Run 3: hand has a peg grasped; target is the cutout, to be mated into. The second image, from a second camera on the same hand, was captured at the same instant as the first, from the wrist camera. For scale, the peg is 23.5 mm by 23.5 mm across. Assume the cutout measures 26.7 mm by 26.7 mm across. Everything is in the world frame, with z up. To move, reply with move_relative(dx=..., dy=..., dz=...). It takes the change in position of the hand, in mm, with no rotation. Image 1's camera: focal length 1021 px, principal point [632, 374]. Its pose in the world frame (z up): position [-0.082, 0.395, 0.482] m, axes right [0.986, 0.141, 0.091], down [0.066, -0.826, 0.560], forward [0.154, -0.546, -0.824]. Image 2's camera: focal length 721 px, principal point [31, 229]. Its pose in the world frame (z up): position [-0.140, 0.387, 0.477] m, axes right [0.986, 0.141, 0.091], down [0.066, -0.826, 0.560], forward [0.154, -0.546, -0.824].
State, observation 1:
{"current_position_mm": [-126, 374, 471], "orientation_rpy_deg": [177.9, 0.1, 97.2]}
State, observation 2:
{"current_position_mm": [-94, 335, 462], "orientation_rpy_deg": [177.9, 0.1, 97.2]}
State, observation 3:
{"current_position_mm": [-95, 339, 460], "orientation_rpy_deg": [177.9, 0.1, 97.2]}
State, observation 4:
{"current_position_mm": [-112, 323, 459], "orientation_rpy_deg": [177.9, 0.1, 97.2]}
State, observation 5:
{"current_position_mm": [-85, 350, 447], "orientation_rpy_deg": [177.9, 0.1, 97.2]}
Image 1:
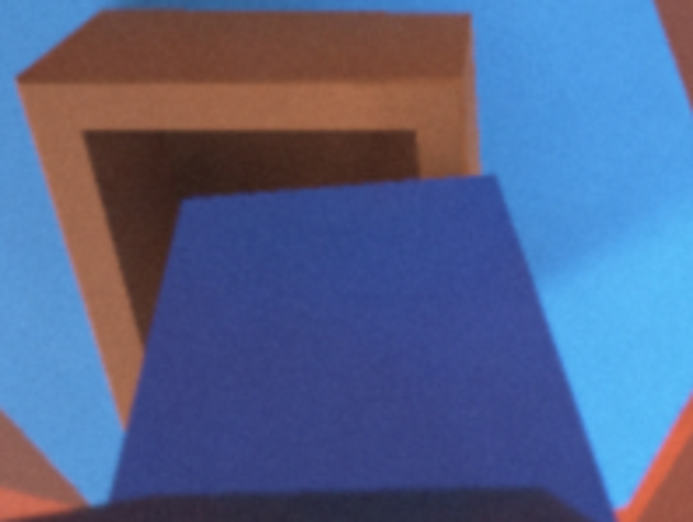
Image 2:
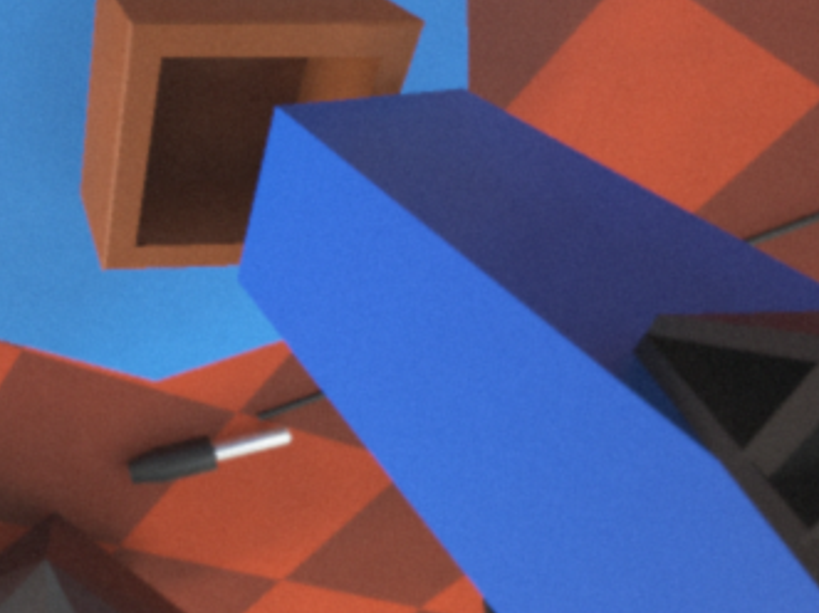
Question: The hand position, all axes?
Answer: [-85, 350, 447]

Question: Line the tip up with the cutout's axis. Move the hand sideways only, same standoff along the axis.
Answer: move_relative(dx=-8, dy=-1, dz=0)

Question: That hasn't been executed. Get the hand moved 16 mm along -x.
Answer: move_relative(dx=-16, dy=0, dz=0)
